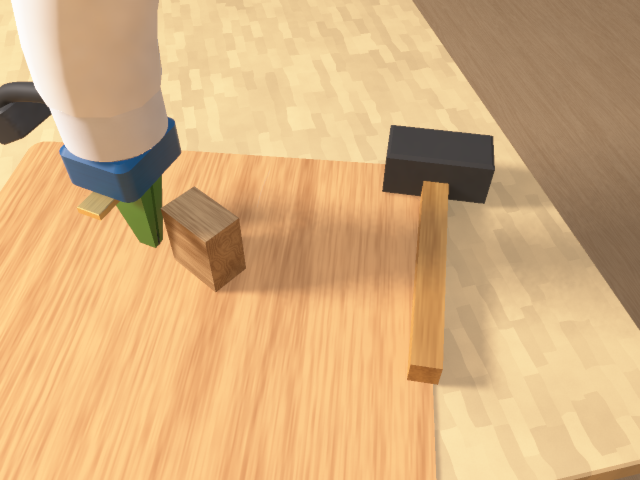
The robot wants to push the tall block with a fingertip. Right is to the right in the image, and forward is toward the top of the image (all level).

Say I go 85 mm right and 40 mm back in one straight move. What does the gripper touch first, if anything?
The tall block
